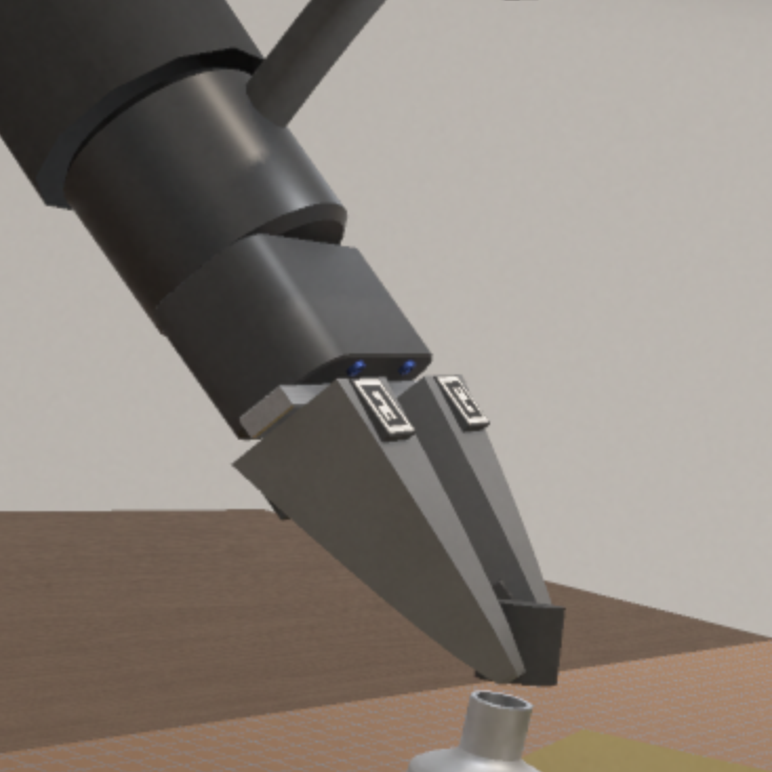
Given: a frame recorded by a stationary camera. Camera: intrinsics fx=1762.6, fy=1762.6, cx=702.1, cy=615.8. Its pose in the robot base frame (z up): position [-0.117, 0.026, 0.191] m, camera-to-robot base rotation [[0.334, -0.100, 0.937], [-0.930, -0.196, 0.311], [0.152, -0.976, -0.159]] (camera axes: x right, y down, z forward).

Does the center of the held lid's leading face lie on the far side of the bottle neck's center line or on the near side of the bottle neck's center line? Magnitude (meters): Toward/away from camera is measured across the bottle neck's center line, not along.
Can't tell exactly from this view: probably between 0.0100 m to the near side and 0.0010 m to the far side. A closer look or another angle would help.

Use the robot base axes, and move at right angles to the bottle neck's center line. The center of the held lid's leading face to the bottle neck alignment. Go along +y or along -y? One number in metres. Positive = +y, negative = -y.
0.0026

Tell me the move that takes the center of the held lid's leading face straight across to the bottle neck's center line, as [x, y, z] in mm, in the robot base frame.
[0.1, 2.6, 0.2]

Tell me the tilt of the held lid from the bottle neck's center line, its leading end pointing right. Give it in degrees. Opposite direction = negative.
6

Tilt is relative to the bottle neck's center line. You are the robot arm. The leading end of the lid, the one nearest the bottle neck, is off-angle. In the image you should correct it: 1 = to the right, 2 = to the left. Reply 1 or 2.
2

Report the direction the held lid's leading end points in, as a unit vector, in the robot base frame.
[-0.09, -0.07, -0.99]

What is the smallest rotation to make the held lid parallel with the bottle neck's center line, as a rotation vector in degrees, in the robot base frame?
[8, -3, -1]

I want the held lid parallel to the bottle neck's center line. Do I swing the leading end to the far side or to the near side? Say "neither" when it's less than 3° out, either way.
far side

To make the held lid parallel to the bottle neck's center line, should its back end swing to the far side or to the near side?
near side
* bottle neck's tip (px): (501, 699)
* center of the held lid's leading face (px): (515, 680)
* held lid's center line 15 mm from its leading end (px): (521, 623)
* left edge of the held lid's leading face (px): (473, 676)
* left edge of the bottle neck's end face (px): (470, 693)
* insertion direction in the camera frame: [-0.23, 0.96, 0.14]
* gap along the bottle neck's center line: 0.0059 m
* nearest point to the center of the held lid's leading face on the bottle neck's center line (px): (506, 677)
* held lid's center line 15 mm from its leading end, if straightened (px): (527, 624)
